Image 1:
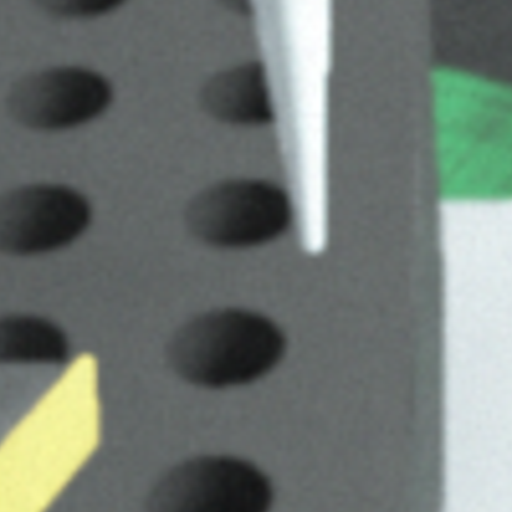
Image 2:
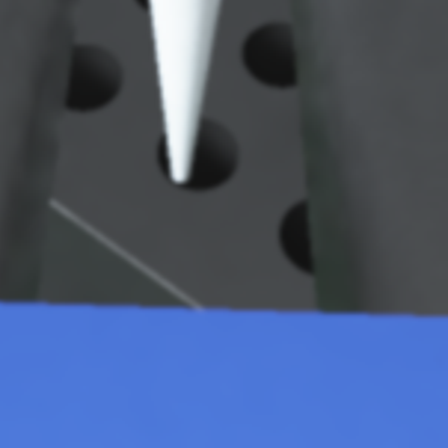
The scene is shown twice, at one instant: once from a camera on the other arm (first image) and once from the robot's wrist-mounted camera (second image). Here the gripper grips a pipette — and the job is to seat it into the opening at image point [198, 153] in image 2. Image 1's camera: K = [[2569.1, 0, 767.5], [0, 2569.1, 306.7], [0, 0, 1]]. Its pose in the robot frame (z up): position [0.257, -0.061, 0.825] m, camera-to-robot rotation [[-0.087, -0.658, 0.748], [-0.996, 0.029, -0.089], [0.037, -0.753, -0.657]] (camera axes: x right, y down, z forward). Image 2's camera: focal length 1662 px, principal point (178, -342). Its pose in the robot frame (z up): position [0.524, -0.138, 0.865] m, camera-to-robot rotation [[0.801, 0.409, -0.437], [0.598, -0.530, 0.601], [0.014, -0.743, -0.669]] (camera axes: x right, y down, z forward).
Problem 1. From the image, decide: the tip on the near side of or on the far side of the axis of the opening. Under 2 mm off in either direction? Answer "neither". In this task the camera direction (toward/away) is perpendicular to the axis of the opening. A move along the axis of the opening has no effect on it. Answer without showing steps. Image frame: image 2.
near side

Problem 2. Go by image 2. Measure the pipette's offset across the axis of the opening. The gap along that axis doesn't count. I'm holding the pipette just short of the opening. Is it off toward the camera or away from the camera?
It's off toward the camera.
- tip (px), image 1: (311, 244)
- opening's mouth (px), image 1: (225, 347)
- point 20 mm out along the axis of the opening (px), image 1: (203, 190)
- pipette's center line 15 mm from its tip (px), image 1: (300, 122)
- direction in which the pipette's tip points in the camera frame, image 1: [-0.04, 0.76, 0.65]
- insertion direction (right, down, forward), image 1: [-0.04, 0.75, 0.66]
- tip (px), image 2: (180, 174)
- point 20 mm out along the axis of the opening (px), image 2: (201, 73)
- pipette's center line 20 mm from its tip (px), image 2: (183, 92)
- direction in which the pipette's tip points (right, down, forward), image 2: [-0.01, 0.74, 0.68]
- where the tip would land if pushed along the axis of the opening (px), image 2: (179, 213)
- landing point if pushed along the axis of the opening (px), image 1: (319, 321)

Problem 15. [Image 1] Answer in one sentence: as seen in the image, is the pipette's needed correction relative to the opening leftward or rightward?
Its needed correction is leftward.

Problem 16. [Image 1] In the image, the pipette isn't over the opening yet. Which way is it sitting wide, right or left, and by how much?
Right, 10 mm
